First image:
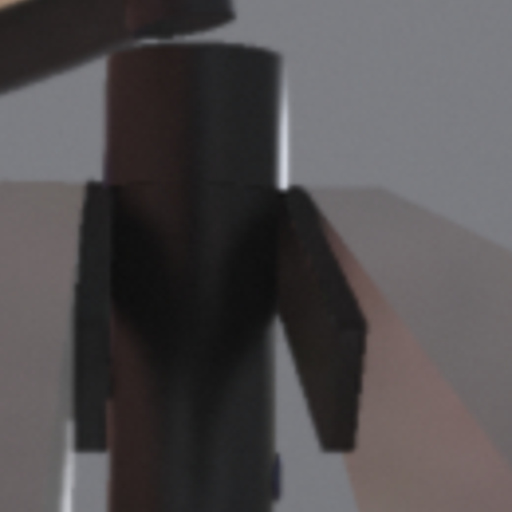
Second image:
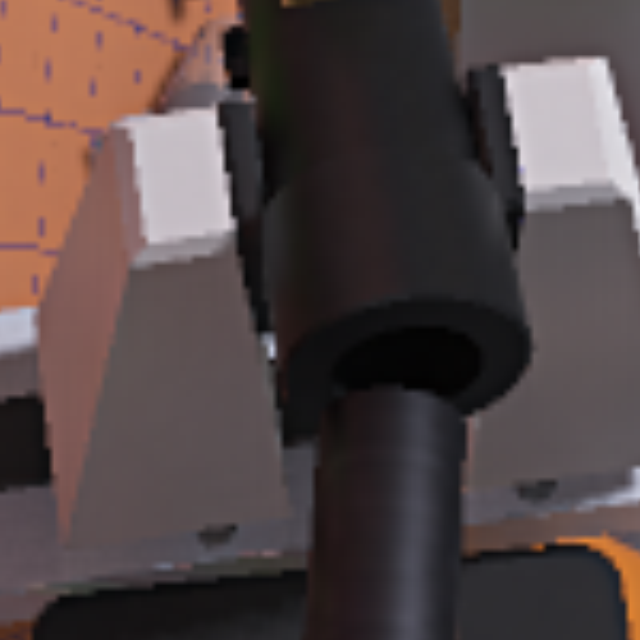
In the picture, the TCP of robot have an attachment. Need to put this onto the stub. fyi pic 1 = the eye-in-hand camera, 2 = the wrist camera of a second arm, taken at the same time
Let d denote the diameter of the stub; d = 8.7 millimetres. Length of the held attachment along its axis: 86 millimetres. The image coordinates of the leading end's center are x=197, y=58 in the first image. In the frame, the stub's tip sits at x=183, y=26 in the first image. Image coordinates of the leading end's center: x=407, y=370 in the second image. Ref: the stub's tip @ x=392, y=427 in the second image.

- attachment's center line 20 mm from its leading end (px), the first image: x=193, y=303
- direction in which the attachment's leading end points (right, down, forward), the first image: [0.01, -0.97, 0.24]
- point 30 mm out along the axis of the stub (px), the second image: x=411, y=49
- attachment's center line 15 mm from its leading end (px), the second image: x=370, y=172
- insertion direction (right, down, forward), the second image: [-0.06, 0.92, -0.38]
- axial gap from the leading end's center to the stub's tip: 2.4 mm
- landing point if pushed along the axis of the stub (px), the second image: x=405, y=405
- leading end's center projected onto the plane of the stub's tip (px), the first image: x=192, y=31

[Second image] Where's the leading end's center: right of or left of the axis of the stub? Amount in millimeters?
0.7 mm right

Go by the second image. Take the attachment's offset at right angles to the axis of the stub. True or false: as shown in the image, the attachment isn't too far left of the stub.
True

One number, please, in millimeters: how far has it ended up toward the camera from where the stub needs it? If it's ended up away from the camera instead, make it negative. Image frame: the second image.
+2.6 mm

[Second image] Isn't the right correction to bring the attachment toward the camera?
No

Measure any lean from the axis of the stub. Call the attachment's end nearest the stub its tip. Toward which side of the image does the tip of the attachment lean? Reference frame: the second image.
Right

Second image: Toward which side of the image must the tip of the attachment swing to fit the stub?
Left
